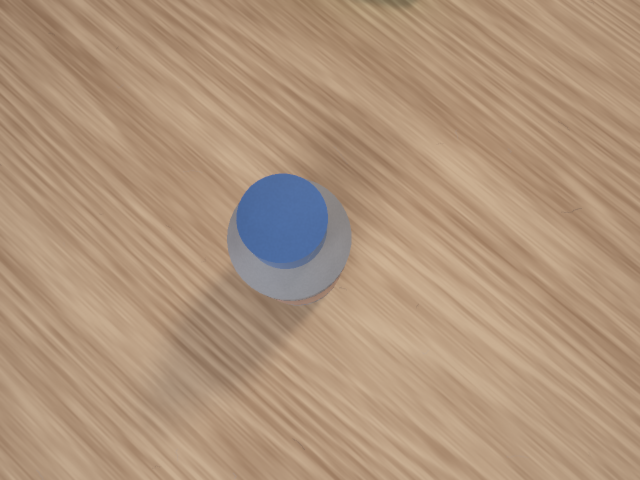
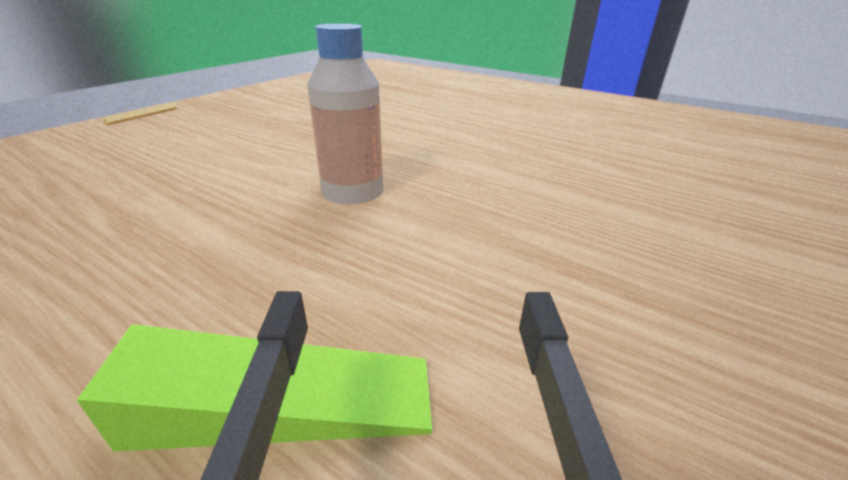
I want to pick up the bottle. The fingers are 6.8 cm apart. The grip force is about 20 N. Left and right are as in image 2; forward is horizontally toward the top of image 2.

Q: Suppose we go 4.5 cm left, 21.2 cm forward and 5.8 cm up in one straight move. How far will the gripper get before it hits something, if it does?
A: All the way
